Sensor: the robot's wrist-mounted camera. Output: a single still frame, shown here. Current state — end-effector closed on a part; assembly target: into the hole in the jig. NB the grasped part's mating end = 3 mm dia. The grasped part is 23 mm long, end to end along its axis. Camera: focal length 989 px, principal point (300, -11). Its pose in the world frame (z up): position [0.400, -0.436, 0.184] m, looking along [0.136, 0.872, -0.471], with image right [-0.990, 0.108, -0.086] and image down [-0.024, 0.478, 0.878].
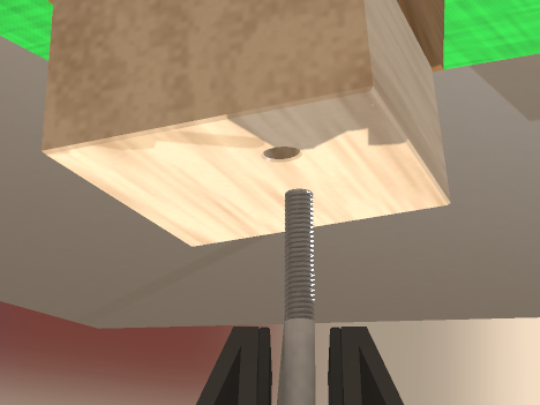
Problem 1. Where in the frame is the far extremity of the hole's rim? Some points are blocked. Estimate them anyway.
(282, 161)
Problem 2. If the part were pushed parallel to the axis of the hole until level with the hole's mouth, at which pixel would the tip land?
(296, 147)
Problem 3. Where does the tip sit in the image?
(299, 193)
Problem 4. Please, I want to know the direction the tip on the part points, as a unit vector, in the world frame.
[0.09, 0.04, -0.99]
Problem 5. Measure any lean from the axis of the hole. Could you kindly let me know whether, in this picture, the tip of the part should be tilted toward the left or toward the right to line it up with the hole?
The tip should be tilted toward the left.
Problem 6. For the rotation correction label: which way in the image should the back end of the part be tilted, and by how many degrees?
Right, 3°
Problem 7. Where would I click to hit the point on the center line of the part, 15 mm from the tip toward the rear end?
(299, 346)
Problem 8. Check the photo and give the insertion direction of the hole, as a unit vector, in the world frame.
[0.15, 0.03, -0.99]
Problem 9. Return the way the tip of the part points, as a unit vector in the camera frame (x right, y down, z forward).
[0.00, -0.86, 0.52]
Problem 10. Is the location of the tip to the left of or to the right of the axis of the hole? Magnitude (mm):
right, 1.6 mm
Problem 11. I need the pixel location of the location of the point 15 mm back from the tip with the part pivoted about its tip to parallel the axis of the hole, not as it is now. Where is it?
(308, 346)
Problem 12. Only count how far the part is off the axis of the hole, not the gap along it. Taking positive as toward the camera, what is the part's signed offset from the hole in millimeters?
+1.8 mm
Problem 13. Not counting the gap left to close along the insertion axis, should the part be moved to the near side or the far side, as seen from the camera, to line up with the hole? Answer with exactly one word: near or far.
far
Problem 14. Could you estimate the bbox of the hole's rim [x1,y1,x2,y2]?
[263, 147, 300, 161]
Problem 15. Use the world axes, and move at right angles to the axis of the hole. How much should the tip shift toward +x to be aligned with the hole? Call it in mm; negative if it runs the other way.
+1.7
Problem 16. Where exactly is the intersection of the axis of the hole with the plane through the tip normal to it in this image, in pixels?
(284, 200)
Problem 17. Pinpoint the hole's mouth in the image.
(281, 154)
